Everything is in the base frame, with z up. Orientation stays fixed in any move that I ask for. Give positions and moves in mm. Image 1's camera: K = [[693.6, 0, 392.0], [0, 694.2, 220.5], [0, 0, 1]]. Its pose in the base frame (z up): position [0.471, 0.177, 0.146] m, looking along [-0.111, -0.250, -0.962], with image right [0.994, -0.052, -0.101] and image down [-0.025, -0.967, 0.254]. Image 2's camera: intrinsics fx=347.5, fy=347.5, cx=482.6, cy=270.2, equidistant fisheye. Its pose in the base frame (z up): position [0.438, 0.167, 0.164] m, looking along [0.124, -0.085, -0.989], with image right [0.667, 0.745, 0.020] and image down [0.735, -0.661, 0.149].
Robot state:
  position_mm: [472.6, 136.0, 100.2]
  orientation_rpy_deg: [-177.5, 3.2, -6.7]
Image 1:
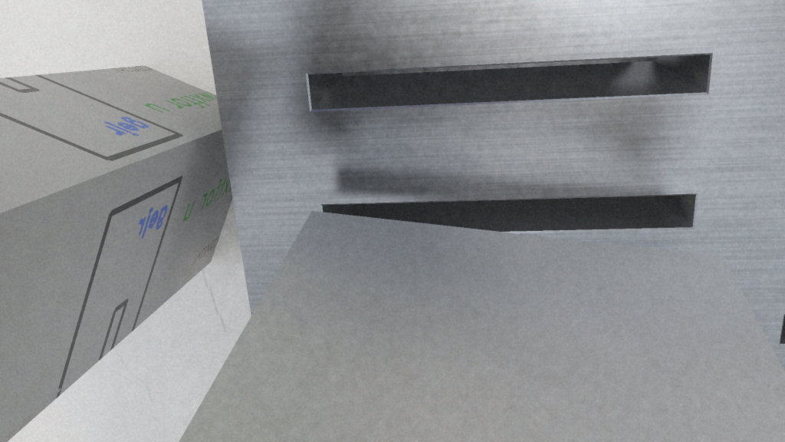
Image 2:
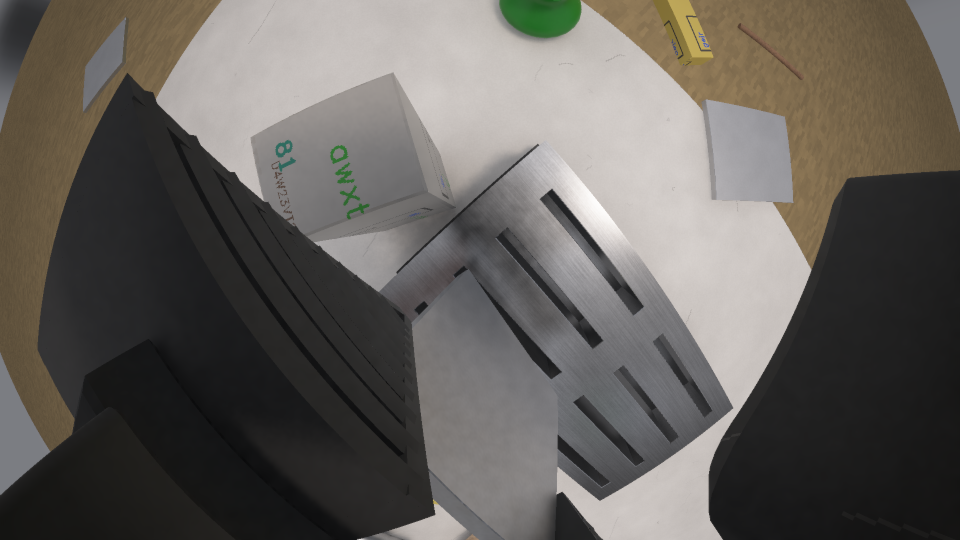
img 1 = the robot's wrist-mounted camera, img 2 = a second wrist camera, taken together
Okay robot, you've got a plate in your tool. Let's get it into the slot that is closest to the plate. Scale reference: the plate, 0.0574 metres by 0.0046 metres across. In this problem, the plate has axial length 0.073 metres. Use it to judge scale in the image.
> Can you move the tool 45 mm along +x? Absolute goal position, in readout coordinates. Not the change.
[517.6, 136.0, 100.2]
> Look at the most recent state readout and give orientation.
[-177.5, 3.2, -6.7]
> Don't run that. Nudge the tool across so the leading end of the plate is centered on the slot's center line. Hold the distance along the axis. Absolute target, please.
[472.6, 135.9, 100.2]
